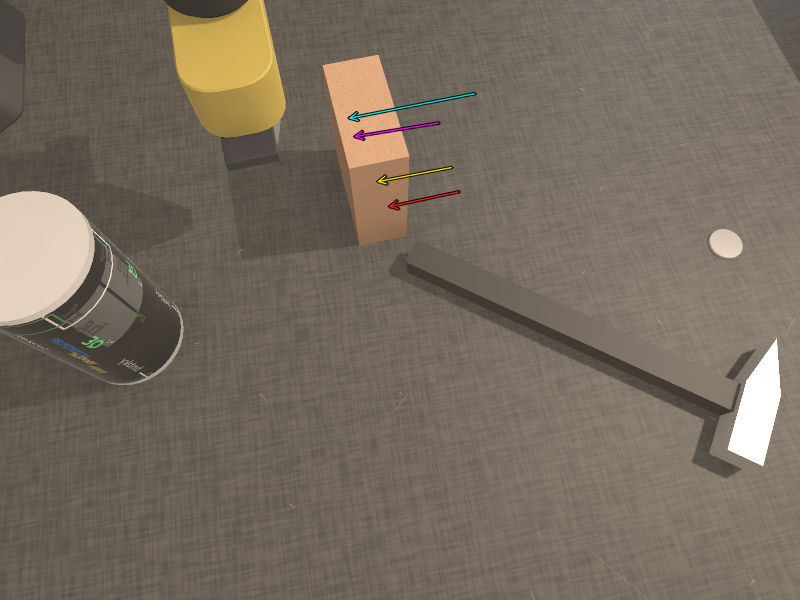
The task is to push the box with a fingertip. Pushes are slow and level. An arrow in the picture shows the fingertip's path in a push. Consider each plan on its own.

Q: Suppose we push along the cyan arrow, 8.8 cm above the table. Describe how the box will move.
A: It starts to tip over.

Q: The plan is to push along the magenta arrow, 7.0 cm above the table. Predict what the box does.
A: It starts to tip over.
